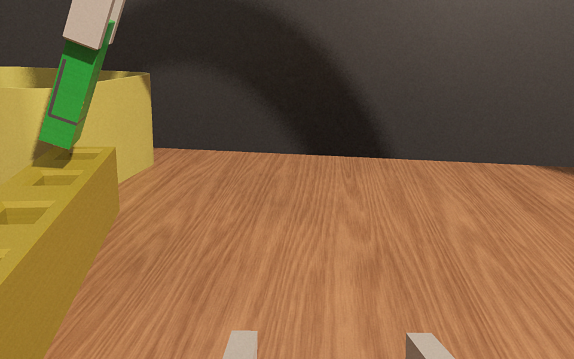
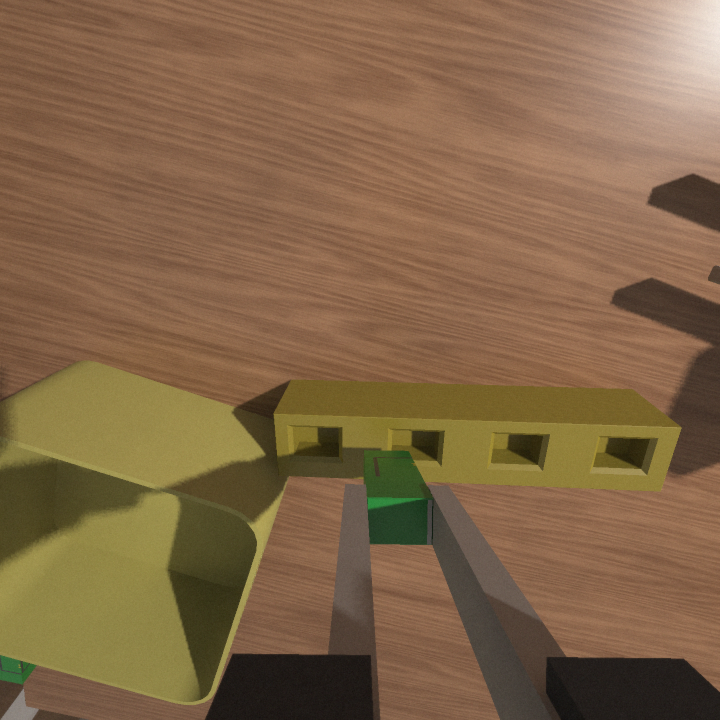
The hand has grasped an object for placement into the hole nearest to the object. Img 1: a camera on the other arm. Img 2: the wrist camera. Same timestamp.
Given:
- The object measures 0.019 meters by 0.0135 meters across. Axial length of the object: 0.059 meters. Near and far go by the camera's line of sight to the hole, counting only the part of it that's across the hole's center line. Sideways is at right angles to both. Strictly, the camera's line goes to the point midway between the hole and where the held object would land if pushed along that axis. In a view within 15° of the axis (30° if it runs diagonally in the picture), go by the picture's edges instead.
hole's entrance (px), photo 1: (54, 177)
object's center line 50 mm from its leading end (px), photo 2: (396, 509)
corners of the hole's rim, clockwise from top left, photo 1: (27, 184), (43, 171), (78, 171), (66, 183)

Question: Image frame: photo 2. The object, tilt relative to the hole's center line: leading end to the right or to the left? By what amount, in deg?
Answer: left, 5 degrees
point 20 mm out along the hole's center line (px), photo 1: (49, 133)
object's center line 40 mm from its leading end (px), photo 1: (83, 58)
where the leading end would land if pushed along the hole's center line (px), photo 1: (62, 169)

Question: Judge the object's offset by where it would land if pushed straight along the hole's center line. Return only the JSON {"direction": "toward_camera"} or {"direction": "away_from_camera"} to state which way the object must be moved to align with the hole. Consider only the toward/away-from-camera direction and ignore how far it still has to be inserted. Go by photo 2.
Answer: {"direction": "away_from_camera"}

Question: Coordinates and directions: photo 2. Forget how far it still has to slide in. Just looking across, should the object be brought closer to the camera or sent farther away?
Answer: farther away

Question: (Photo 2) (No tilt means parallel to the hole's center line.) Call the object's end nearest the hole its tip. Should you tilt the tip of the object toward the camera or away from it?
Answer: toward

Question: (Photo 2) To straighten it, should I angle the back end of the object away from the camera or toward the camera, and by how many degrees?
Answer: Away from the camera, 20 degrees
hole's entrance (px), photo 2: (415, 448)
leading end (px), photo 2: (385, 466)
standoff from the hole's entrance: 14.5 mm
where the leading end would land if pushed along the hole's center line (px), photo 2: (385, 447)
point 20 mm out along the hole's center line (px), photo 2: (418, 475)
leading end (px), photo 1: (59, 139)

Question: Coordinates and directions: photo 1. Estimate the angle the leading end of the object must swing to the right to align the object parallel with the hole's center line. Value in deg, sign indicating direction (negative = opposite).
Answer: +19

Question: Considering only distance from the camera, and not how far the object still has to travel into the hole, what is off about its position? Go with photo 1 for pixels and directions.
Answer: It is too far from the camera

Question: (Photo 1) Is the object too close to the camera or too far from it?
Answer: Too far
